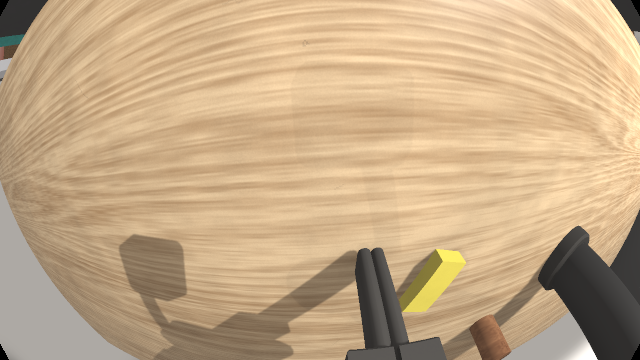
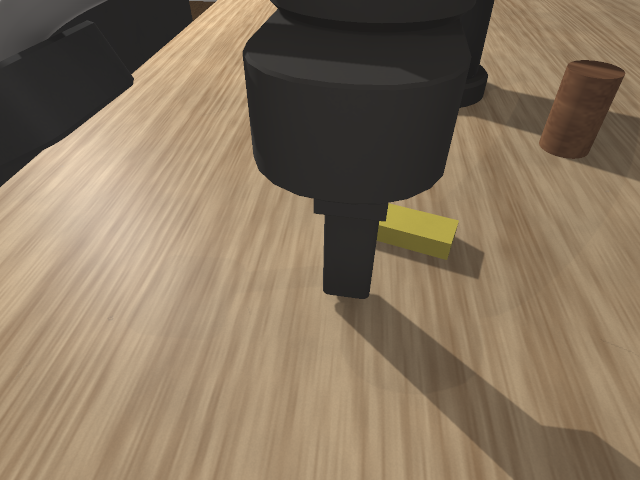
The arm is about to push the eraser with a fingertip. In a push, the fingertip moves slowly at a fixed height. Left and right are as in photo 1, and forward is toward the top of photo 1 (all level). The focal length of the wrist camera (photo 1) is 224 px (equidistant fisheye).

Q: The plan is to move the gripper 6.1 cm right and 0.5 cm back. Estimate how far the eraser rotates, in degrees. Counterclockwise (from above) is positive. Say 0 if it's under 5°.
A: -39

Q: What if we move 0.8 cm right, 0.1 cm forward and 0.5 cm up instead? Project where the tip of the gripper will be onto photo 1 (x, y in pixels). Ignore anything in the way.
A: [384, 264]
